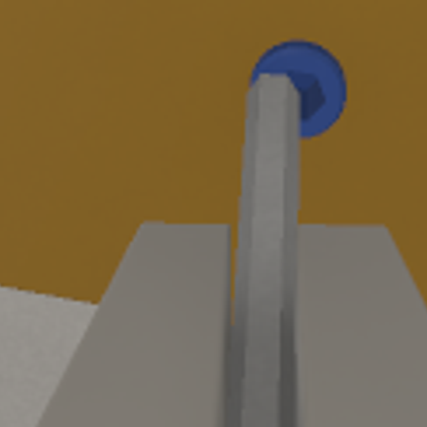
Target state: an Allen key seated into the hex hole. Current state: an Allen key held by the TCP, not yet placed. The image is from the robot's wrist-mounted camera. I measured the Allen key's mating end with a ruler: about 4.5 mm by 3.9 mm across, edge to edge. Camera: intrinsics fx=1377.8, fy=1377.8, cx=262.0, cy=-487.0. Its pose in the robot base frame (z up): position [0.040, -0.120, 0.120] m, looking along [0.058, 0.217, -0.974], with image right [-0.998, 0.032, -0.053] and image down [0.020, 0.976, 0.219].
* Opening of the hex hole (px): x=298, y=95
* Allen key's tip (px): x=273, y=92
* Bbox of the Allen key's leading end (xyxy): [249, 72, 297, 112]
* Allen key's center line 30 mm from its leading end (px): x=262, y=383
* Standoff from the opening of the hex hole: 0 mm
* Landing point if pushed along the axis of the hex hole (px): x=273, y=90
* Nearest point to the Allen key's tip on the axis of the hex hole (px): x=298, y=97
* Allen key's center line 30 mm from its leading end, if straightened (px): x=263, y=326
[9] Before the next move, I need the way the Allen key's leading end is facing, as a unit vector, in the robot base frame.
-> [0.02, -0.01, -1.00]
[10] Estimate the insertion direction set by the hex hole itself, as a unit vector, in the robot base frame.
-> [0.03, 0.13, -0.99]
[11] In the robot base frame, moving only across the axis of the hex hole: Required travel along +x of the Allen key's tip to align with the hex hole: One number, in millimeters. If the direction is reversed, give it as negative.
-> -2
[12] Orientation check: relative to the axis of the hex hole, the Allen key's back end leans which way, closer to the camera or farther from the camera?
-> Farther
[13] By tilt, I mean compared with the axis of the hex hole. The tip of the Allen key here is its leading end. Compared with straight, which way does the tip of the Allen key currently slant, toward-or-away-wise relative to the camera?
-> Toward the camera
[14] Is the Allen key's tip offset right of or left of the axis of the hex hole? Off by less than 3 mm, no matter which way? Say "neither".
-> neither
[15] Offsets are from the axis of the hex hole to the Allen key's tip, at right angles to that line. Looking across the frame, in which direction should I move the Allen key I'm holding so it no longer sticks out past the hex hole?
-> To the right.
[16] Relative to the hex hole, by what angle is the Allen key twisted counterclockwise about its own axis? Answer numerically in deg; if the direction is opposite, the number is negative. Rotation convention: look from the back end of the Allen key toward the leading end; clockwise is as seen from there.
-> +10
